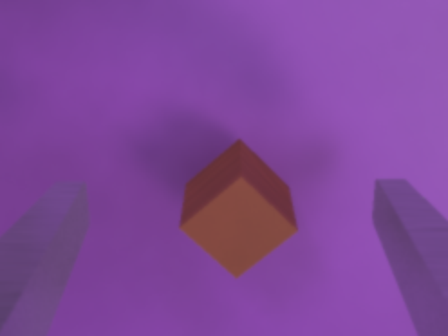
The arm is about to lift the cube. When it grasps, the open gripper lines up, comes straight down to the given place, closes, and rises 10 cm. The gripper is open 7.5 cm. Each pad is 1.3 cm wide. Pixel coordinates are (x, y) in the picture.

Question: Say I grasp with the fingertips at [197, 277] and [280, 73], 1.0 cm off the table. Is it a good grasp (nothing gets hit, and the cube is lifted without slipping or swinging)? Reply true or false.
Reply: true
